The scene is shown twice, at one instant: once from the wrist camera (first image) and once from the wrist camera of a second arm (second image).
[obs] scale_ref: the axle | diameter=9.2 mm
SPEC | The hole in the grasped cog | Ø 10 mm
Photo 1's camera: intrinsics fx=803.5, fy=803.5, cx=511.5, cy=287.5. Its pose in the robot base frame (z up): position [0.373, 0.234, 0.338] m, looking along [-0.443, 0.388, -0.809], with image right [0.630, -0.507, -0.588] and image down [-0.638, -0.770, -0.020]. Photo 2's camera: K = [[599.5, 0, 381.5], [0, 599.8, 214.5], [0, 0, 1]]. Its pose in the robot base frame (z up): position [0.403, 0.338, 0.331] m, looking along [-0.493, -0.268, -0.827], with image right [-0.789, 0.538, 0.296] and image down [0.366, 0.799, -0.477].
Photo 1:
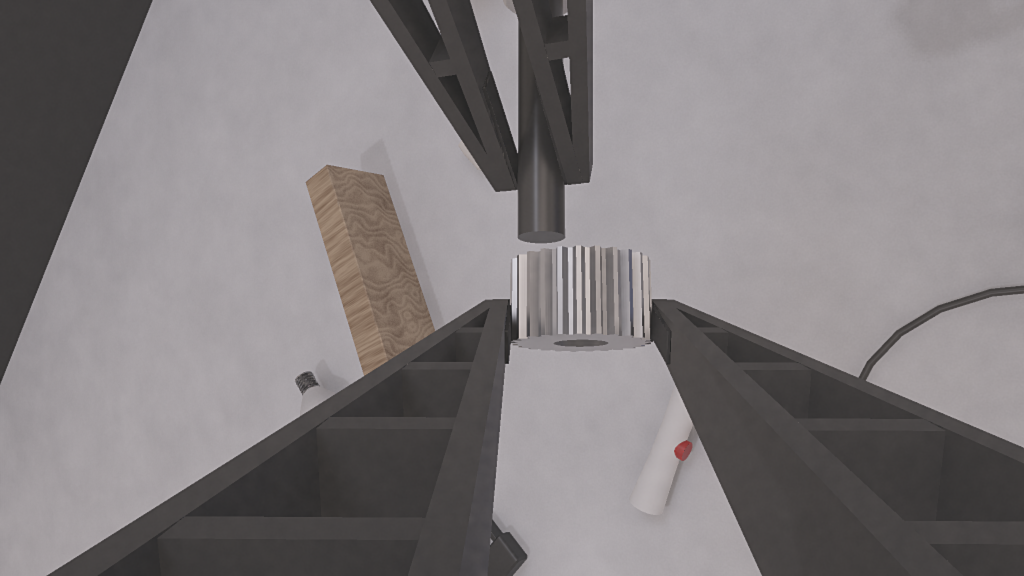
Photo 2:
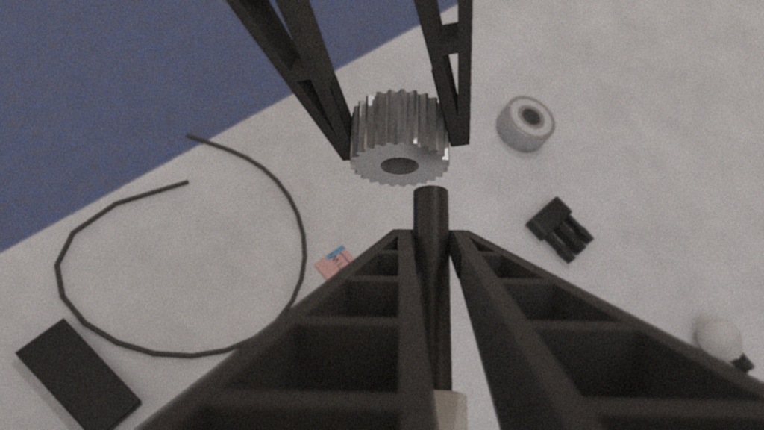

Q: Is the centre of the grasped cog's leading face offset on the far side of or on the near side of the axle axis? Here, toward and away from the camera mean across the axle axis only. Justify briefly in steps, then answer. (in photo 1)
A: Photo 1: leading end at (579, 262), axle at (541, 237)
Photo 2: leading end at (399, 166), axle at (430, 192)
Let g be the gap along the axis, d the offset away from photo 1's camera, and s the offset to the right in photo 1
s ≈ 7.2 mm
In photo 1 it looks 4.7 mm out along the axis: 0.97 g + 0.26 d - 0.01 s = 4.7
In photo 2 it looks 6.9 mm out along the axis: 0.91 g - 0.4 d - 0.08 s = 6.9
Solving: g = 6.2 mm, d = -4.7 mm
So: near side
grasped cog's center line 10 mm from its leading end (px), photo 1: (580, 316)
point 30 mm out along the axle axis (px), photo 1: (541, 395)
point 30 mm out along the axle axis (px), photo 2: (429, 93)
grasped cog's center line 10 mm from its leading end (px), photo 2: (400, 132)
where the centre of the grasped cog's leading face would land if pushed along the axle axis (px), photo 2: (399, 187)
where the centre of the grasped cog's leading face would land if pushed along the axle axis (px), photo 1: (579, 230)
